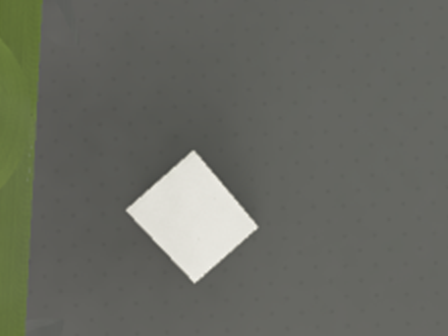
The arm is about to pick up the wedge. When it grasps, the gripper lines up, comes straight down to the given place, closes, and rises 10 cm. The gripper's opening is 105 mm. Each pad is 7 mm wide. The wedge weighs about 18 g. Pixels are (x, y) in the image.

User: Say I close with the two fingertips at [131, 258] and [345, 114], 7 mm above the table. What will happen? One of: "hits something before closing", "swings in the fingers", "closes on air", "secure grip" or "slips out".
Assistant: secure grip
